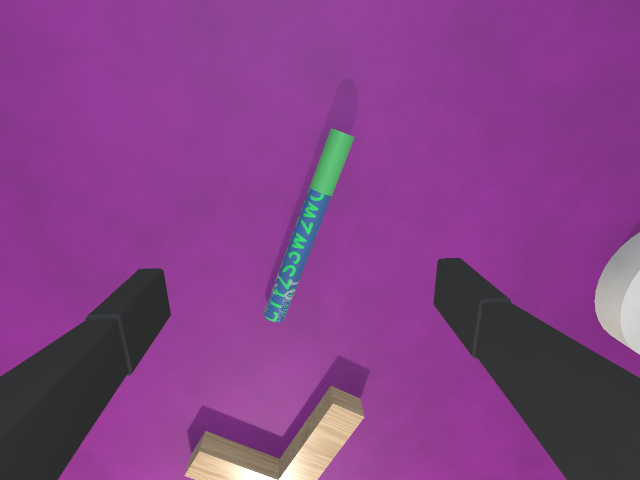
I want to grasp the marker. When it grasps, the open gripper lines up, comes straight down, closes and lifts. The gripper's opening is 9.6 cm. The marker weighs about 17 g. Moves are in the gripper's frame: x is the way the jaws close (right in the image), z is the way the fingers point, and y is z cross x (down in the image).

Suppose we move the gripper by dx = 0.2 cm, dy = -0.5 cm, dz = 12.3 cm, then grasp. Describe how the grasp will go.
It's held firmly, and lifts cleanly.

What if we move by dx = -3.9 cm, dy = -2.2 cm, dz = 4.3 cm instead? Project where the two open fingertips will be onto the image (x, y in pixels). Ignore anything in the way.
[105, 207] and [321, 201]

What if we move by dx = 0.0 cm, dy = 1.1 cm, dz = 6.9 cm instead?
[215, 255] and [388, 249]

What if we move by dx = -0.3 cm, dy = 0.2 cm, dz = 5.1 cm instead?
[198, 249] and [392, 243]

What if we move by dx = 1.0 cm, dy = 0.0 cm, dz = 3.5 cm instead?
[219, 256] and [428, 249]

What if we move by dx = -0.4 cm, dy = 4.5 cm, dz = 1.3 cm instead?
[184, 374] and [406, 363]

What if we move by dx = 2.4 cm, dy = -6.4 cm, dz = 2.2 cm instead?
[229, 102] and [490, 99]

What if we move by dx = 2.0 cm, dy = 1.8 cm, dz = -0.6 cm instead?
[227, 343] and [490, 331]

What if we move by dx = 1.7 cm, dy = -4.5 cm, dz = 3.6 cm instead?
[225, 154] and [453, 149]
